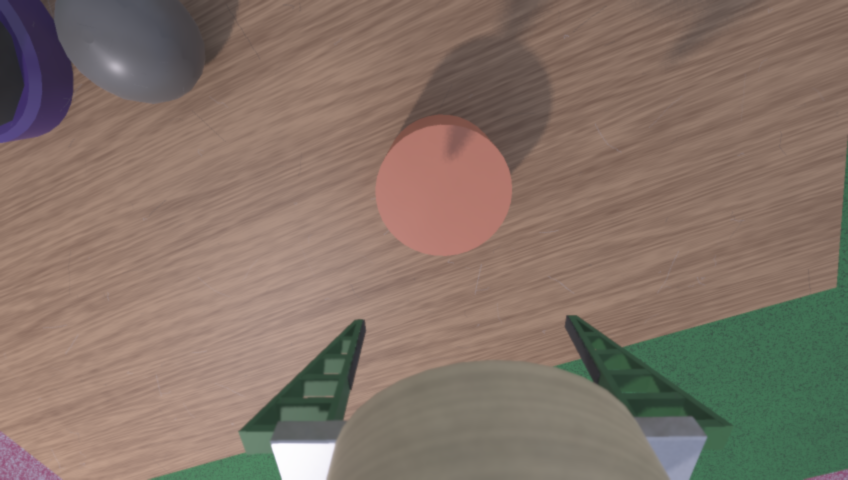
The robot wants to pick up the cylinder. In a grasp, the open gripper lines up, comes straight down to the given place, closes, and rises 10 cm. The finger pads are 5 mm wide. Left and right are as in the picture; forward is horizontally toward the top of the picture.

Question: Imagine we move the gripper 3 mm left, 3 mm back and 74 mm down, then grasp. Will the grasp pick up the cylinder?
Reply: No.

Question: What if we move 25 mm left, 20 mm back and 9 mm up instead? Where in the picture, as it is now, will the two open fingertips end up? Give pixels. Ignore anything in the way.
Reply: (297, 384) and (494, 381)

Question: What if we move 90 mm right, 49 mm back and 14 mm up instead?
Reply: (602, 453) and (795, 451)

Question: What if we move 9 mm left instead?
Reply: (340, 324) and (539, 320)

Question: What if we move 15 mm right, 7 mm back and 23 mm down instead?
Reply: (410, 304) and (580, 300)

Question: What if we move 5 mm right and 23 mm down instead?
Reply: (385, 290) and (557, 287)

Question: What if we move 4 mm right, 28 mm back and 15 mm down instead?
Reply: (384, 354) and (552, 351)

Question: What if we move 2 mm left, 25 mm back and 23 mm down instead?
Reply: (374, 336) and (535, 333)

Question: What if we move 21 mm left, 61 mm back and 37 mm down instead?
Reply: (345, 373) and (482, 371)
